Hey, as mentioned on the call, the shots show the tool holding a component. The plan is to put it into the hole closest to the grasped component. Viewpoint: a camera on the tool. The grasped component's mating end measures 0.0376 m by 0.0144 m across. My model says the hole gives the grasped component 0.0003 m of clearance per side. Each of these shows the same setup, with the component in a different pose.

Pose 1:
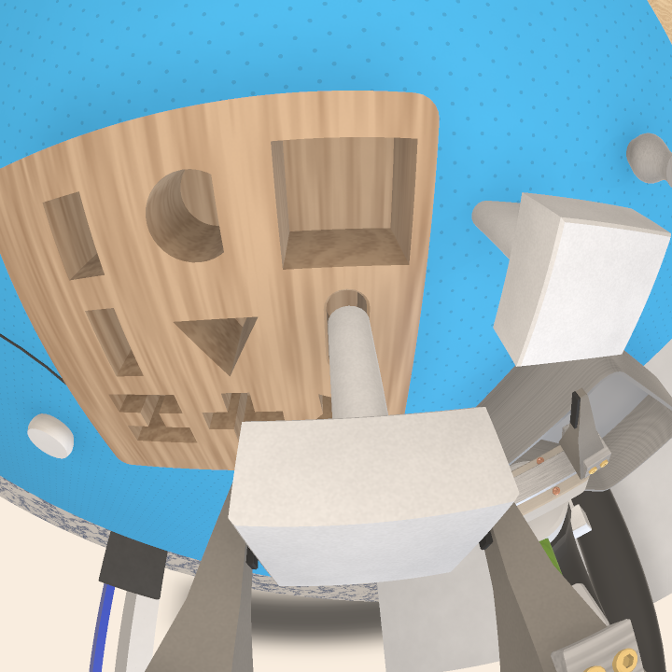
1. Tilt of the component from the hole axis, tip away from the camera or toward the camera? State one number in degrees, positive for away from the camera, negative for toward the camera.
0

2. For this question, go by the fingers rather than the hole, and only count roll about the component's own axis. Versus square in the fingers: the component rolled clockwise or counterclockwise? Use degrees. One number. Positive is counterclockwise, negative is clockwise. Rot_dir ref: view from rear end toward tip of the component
0

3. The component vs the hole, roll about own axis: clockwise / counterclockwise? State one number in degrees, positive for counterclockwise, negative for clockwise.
0

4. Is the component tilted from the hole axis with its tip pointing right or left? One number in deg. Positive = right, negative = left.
0

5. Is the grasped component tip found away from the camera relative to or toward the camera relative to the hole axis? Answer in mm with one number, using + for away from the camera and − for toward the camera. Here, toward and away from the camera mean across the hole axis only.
0
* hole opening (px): [346, 334]

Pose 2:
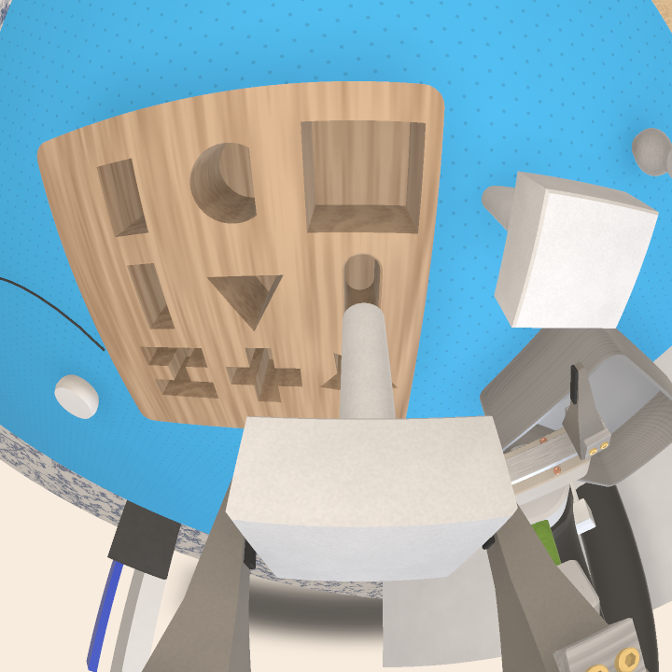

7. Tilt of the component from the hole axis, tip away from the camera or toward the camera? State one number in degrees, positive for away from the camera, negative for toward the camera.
-1

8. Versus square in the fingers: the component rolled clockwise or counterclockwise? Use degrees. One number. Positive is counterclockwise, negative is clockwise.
0

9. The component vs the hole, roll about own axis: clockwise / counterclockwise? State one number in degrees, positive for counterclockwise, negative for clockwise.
0

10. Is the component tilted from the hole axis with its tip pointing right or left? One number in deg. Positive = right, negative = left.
0

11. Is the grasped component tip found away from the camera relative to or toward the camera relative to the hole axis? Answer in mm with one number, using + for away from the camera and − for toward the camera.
2
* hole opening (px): [361, 295]

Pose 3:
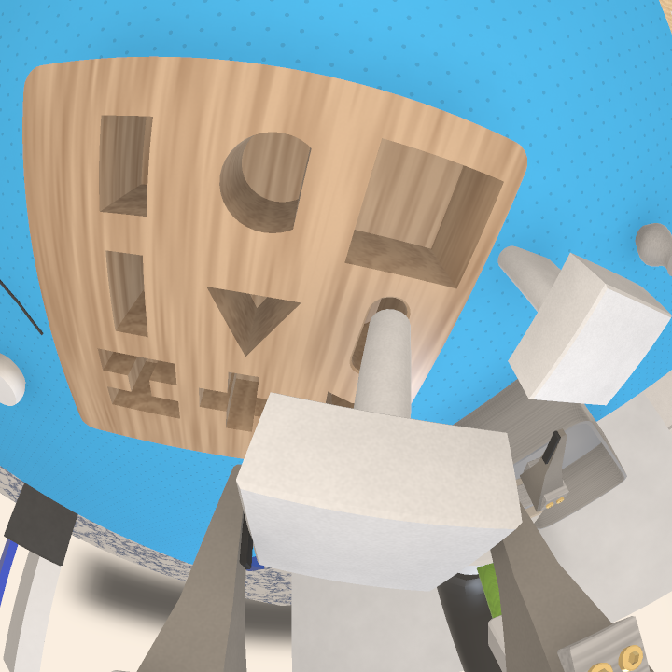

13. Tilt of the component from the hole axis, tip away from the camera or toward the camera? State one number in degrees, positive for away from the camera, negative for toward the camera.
4

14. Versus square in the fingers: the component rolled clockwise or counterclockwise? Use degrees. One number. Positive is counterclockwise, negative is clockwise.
-8

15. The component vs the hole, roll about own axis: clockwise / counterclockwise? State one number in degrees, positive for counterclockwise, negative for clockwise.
8

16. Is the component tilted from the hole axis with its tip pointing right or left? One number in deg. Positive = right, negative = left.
11

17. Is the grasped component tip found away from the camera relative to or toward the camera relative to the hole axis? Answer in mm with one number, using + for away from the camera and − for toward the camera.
-2
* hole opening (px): [378, 339]

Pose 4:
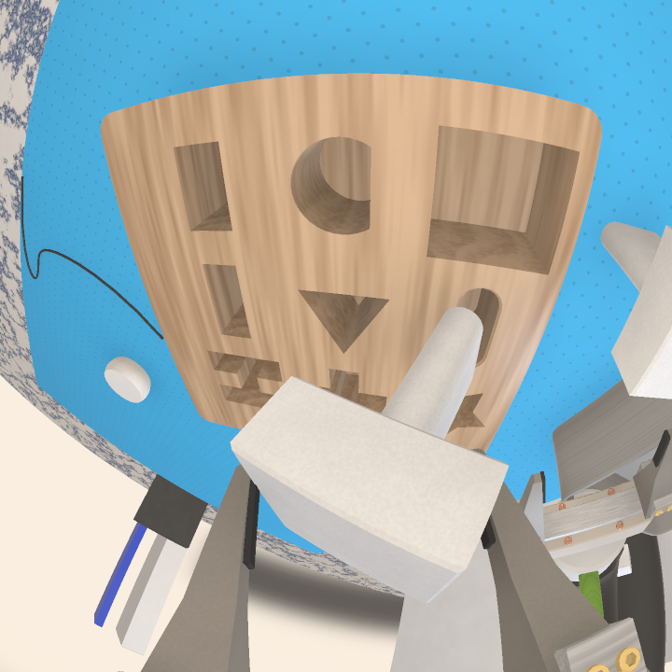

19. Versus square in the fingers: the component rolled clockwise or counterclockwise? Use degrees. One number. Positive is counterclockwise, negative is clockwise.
7

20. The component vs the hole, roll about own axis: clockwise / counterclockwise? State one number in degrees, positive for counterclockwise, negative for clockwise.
4

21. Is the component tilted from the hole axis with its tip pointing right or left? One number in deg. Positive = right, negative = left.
20

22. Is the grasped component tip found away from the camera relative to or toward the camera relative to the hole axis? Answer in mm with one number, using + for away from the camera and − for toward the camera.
-2
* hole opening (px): [472, 332]

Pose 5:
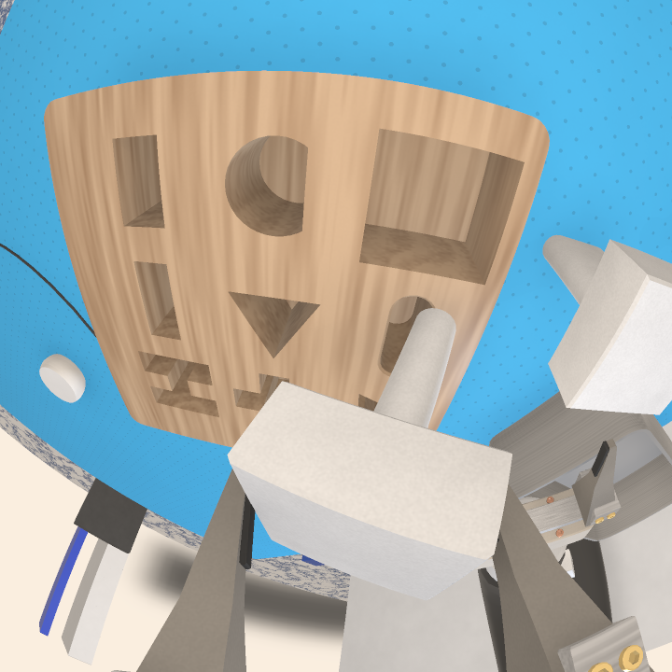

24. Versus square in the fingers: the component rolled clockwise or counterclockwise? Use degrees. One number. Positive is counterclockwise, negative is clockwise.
0

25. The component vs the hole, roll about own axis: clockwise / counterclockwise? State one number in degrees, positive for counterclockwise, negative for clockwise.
6

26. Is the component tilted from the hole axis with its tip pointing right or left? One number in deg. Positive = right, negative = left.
18
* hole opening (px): [405, 340]
